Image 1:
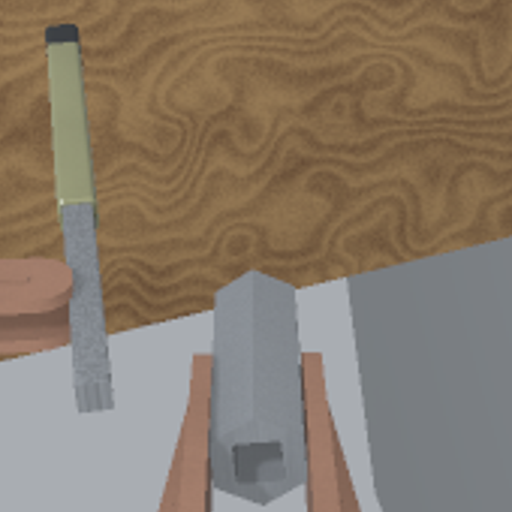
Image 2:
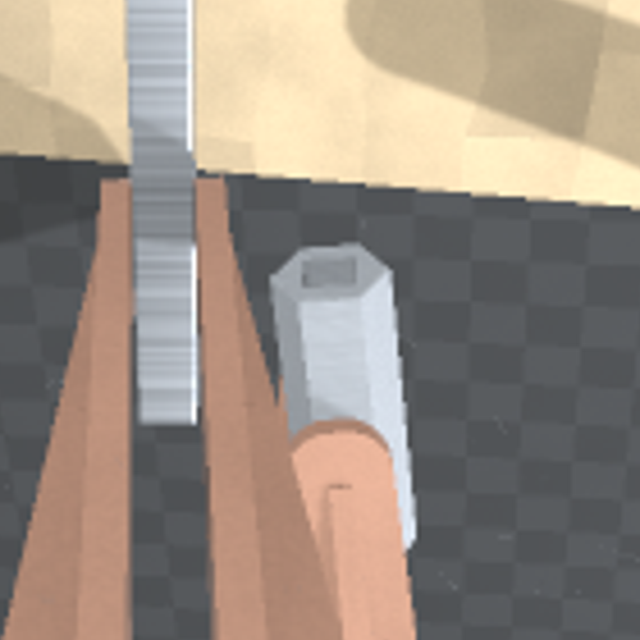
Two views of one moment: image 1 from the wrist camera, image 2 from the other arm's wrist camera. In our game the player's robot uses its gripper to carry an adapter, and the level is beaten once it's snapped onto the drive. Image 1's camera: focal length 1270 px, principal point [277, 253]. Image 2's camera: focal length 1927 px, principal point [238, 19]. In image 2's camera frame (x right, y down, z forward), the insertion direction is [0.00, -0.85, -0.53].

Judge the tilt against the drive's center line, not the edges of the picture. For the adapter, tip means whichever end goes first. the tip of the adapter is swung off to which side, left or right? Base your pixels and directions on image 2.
left
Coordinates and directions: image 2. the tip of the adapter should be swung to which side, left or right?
right
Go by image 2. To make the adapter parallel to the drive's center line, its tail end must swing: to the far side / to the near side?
far side
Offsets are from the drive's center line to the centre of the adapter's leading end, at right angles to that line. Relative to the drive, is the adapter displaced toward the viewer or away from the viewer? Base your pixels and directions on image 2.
Away from the viewer
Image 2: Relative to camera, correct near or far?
Near
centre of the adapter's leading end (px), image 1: [256, 308]
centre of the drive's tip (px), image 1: [94, 397]
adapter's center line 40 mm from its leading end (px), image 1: [258, 454]
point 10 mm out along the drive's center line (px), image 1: [97, 436]
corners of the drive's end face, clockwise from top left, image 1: [74, 386], [110, 381], [114, 408], [78, 413]
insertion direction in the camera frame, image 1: [-0.17, -0.56, 0.81]
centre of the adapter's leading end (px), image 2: [329, 272]
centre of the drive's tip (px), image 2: [169, 402]
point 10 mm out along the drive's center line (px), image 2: [170, 467]
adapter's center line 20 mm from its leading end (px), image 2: [344, 405]
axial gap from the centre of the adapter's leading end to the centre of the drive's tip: 5 mm
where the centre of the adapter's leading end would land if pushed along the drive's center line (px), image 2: [330, 240]
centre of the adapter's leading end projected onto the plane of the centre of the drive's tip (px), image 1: [252, 290]
